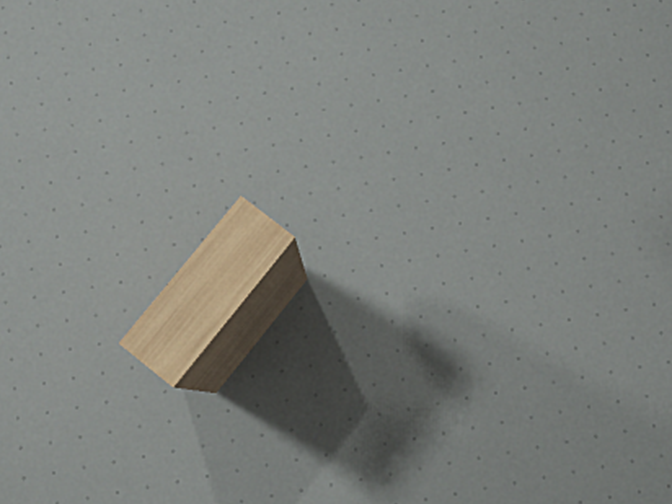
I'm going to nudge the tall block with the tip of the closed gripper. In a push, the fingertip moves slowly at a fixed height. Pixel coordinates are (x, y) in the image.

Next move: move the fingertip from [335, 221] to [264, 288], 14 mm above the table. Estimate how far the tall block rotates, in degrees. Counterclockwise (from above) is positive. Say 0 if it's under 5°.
0
